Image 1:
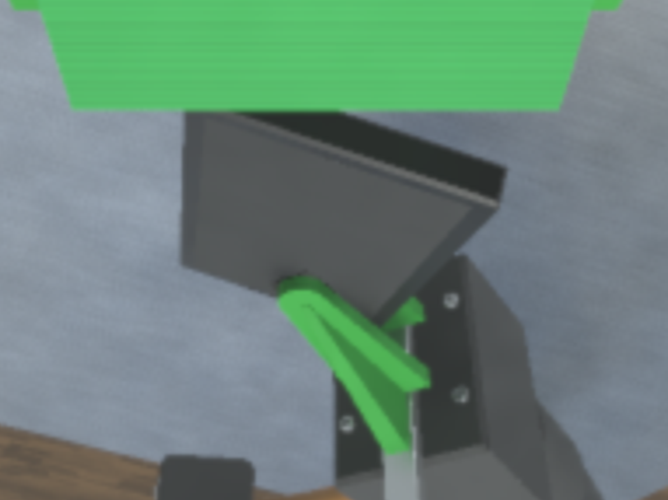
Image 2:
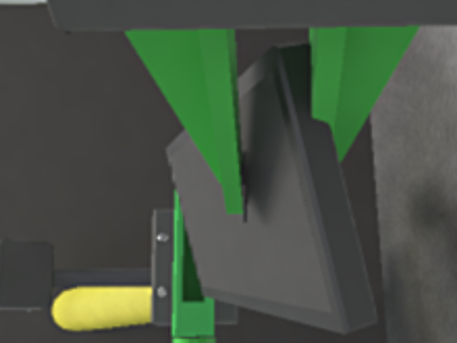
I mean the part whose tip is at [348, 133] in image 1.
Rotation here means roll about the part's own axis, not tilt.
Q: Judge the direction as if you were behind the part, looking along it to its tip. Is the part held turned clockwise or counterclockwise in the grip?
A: counterclockwise
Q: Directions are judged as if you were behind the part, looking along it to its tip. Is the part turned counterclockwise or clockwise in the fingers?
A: counterclockwise
